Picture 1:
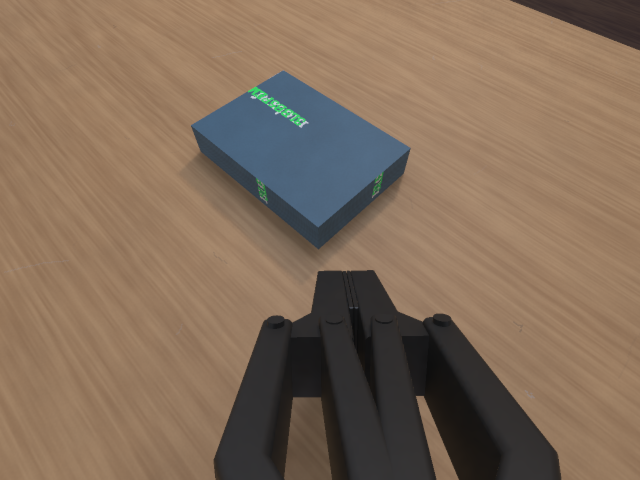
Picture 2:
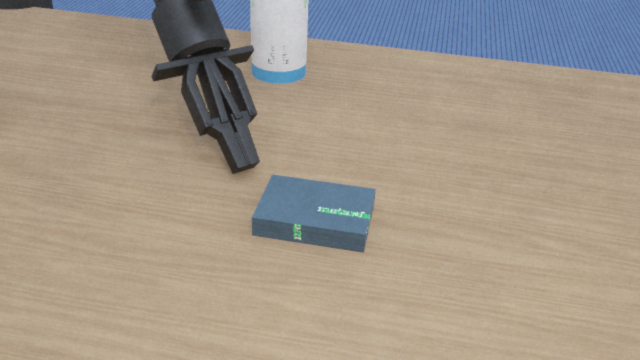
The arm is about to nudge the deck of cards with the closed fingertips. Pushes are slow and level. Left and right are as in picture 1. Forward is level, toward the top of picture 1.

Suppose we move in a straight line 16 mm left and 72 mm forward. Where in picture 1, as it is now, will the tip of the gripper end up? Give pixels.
[308, 156]

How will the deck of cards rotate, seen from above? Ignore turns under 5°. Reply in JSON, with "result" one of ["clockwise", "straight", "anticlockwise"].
{"result": "straight"}

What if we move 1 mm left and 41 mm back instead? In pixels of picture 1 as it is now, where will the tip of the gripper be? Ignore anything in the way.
[347, 409]
